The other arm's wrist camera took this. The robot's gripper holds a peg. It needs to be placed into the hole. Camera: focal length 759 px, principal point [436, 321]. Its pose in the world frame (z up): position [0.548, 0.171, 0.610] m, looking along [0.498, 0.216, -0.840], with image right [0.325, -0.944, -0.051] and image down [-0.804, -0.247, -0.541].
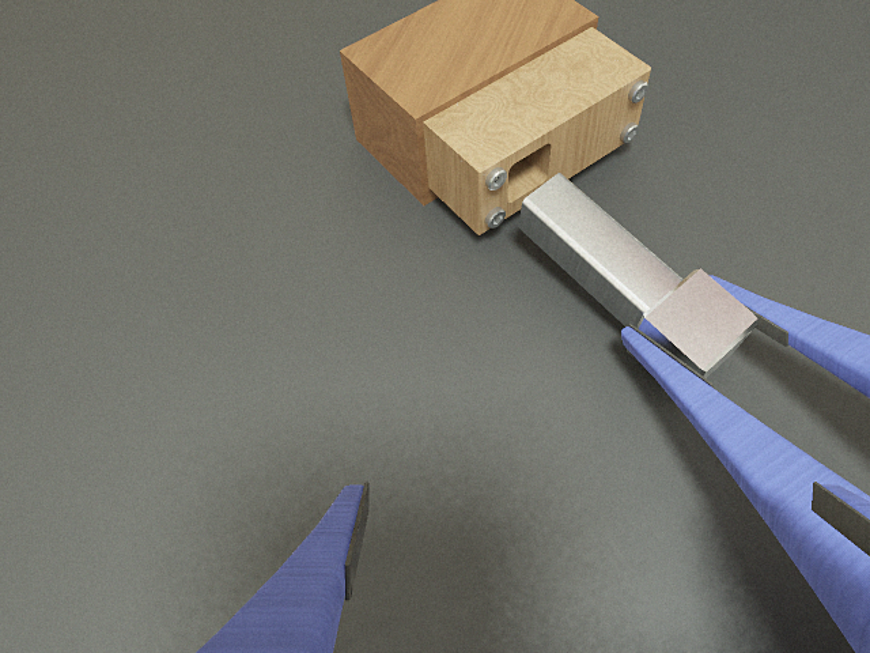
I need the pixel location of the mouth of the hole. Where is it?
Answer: [529, 173]
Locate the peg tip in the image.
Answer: [539, 200]
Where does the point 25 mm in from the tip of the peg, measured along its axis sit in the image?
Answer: [600, 256]
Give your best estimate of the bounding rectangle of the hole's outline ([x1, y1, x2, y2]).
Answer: [507, 140, 551, 205]
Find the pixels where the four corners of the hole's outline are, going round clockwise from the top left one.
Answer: [508, 167], [551, 140], [547, 179], [507, 205]
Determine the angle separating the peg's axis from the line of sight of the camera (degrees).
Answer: 70
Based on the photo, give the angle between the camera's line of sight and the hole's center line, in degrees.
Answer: 60
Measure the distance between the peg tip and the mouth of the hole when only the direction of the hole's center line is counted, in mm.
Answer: 9.8
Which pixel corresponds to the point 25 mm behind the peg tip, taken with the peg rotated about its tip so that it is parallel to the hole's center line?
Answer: [598, 252]
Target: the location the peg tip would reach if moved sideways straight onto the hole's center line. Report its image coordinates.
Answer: [550, 192]
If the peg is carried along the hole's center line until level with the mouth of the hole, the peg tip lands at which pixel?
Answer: [517, 181]
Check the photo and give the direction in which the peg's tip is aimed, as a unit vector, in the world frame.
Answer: [0.50, 0.86, 0.12]
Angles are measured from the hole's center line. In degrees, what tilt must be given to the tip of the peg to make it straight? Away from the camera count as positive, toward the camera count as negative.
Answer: +8°
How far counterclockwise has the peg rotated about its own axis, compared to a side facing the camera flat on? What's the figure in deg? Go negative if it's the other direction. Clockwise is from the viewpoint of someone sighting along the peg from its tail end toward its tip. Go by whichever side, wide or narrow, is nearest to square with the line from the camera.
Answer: -29
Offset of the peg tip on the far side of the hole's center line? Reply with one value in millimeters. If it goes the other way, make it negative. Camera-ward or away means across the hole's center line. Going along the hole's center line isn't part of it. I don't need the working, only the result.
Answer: -2.1
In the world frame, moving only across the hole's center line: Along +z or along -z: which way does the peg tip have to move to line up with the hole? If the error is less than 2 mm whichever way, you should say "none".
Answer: none
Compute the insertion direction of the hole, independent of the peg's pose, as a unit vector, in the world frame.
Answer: [0.56, 0.83, 0.00]
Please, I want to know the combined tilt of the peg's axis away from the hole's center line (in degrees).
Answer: 8
